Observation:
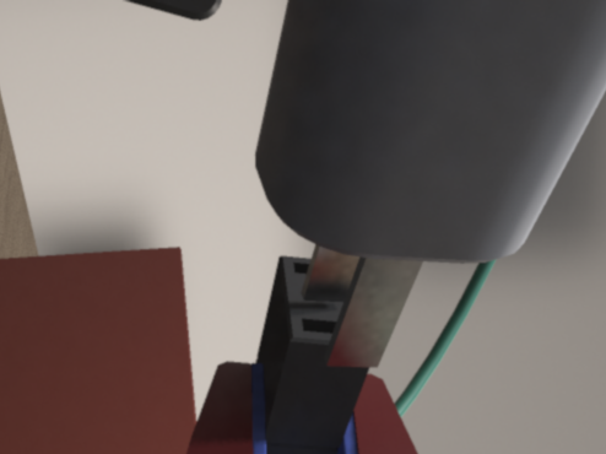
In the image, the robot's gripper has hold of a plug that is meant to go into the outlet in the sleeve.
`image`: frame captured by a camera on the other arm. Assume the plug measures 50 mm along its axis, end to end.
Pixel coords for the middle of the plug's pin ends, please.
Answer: (336, 330)

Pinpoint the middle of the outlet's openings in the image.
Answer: (325, 297)

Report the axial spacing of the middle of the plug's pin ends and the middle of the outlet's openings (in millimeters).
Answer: 1 mm

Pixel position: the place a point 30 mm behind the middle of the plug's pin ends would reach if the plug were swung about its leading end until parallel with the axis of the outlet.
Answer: (415, 81)

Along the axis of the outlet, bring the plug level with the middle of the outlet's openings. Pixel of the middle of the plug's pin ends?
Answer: (334, 336)

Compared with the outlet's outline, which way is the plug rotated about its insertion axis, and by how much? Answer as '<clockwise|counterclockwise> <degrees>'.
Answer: counterclockwise 7

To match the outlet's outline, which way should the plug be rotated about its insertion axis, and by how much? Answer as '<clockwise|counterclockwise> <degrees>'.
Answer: clockwise 7

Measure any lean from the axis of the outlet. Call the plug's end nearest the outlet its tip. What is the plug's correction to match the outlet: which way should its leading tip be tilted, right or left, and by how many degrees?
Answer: Right, 2 degrees

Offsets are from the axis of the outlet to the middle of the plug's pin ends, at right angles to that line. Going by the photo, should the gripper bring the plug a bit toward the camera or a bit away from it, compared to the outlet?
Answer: A bit away from the camera, 8 mm.

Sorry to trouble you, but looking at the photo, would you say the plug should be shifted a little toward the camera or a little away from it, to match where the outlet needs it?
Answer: away

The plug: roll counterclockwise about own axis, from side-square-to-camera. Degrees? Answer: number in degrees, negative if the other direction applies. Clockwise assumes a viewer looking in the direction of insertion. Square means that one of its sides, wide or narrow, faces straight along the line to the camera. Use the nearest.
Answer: 26
